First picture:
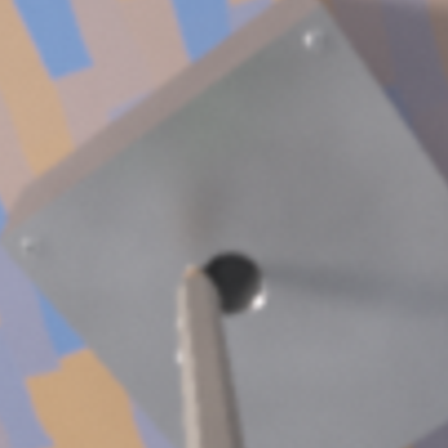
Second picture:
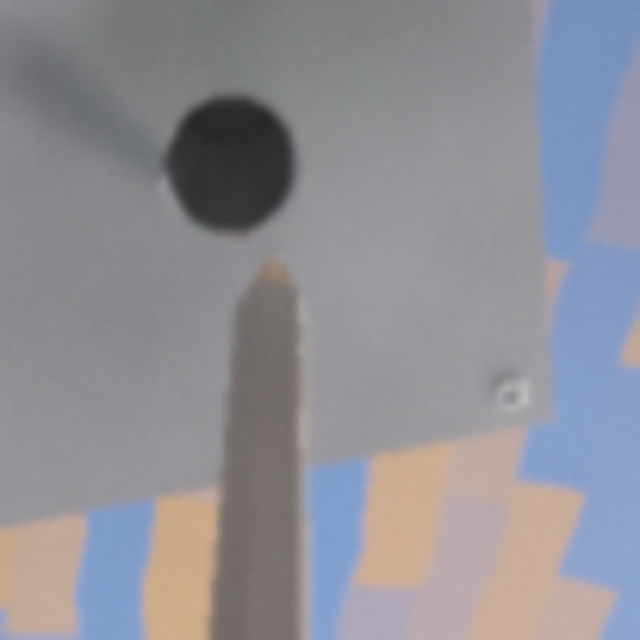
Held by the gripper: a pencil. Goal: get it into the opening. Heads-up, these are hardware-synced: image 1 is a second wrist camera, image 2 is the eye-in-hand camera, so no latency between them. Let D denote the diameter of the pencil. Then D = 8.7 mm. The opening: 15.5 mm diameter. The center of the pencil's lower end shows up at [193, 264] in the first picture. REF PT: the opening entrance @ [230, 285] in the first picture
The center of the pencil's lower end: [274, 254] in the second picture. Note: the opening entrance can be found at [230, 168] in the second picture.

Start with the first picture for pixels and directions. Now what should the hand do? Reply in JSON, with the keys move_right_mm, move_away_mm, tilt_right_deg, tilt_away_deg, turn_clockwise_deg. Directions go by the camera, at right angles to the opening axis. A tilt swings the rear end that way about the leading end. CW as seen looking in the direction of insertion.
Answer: {"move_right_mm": 8.1, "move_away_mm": 6.8, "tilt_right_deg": -2, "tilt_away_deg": 3, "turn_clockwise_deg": 0}
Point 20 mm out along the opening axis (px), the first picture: [235, 325]
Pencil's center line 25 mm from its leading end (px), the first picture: [198, 308]
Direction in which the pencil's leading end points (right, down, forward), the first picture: [-0.05, -0.25, 0.97]
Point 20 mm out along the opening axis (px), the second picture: [231, 230]
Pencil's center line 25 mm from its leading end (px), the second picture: [270, 348]
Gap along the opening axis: 2.3 mm
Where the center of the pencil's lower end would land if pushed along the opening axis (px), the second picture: [273, 247]
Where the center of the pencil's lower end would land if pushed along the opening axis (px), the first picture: [193, 260]

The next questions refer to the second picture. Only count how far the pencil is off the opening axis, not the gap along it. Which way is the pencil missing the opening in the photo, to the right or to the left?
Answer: It's missing it to the right.

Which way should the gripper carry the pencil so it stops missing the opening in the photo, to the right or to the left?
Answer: It should carry it to the left.
